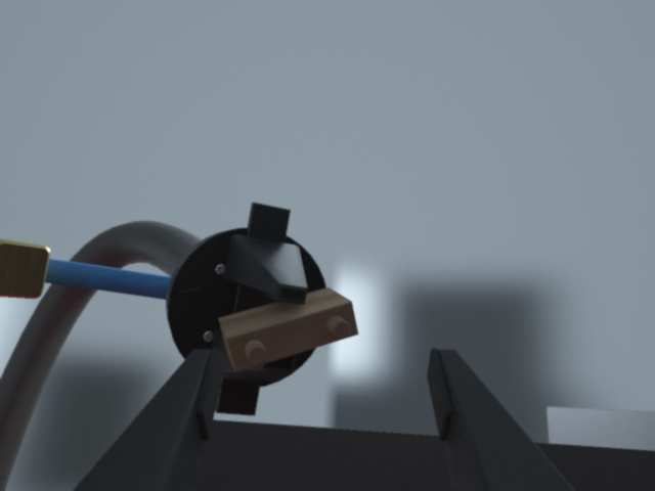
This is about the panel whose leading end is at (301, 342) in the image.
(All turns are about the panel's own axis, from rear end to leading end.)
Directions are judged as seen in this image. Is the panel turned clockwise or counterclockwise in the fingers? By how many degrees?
counterclockwise, 24°
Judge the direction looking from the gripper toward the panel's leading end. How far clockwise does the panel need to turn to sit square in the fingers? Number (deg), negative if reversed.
-24
